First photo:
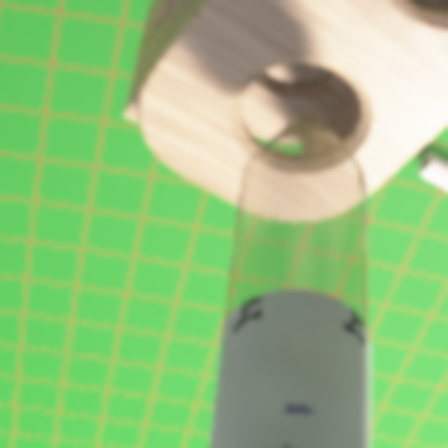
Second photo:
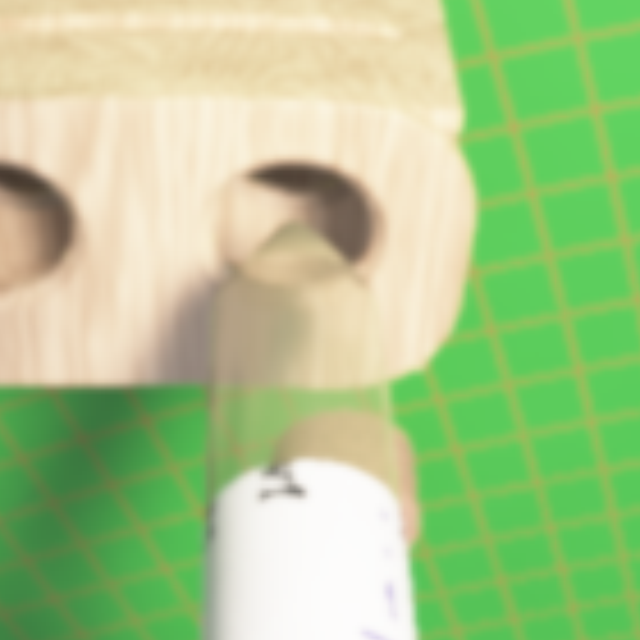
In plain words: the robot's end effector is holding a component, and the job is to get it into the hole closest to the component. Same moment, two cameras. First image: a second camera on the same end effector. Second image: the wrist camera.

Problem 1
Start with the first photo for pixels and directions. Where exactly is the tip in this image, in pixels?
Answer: (306, 124)
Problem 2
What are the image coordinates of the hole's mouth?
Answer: (301, 118)
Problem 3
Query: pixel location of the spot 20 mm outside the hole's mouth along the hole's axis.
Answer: (303, 178)
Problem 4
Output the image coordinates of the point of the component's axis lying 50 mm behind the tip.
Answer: (297, 298)
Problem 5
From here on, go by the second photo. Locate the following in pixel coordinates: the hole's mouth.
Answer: (292, 237)
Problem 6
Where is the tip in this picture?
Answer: (292, 235)
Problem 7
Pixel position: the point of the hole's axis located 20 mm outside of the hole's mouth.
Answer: (291, 316)
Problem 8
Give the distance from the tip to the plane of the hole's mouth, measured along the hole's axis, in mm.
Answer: 1.2 mm
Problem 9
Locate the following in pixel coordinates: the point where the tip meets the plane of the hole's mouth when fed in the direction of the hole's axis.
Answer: (292, 231)
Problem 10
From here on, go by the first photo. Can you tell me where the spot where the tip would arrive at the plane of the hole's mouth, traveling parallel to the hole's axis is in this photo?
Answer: (306, 121)
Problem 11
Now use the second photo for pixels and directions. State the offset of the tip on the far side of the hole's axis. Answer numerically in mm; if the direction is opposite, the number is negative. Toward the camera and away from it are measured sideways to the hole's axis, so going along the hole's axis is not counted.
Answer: -1.1
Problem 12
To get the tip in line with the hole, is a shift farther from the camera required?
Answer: yes
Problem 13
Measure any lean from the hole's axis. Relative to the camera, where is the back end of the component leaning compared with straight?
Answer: Away from the camera
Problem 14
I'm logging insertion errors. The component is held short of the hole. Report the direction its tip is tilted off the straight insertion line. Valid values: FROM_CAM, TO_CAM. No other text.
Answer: TO_CAM
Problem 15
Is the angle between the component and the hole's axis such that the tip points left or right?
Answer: left
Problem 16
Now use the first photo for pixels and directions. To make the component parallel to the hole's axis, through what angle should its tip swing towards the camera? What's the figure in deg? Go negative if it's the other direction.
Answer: -0.4
